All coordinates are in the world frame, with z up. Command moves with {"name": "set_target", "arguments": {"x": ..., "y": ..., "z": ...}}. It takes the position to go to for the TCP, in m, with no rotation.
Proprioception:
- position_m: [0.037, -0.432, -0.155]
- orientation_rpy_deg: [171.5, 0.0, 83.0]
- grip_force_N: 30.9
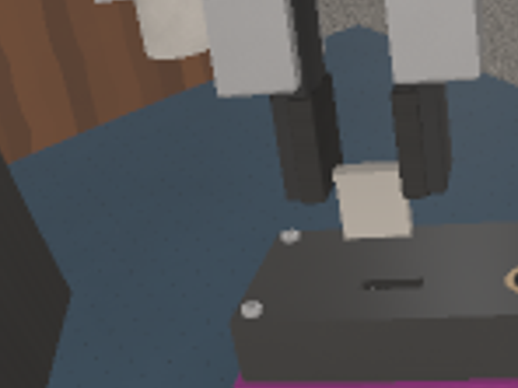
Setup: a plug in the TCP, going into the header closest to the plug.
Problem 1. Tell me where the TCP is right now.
[0.037, -0.432, -0.155]
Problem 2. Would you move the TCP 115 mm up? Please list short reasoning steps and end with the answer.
Now at [0.037, -0.432, -0.155]
Move by [0.000, 0.000, 0.115]
x: 0.037 + 0.000 = 0.037
y: -0.432 + 0.000 = -0.432
z: -0.155 + 0.115 = -0.040
Final answer: {"name": "set_target", "arguments": {"x": 0.037, "y": -0.432, "z": -0.040}}
